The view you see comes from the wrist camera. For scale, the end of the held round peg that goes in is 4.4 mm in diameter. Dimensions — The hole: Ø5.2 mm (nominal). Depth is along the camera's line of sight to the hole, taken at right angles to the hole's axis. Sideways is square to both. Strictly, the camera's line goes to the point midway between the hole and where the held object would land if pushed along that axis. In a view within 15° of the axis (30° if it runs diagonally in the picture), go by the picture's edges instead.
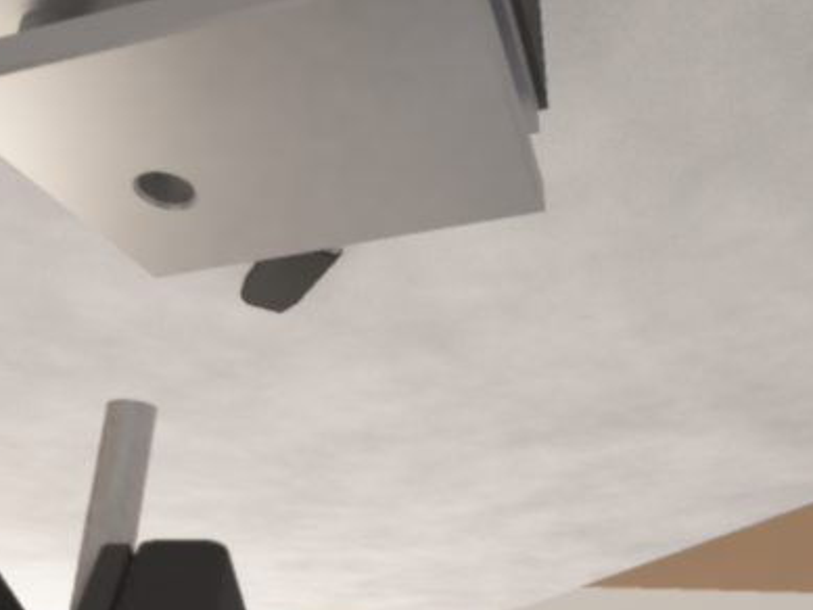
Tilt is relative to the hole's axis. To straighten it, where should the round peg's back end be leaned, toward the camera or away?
It should be leaned toward the camera.
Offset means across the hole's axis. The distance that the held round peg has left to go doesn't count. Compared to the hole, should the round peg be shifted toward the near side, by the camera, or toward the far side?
Toward the near side, 5 mm.
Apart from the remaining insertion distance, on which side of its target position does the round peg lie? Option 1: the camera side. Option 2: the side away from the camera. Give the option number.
2
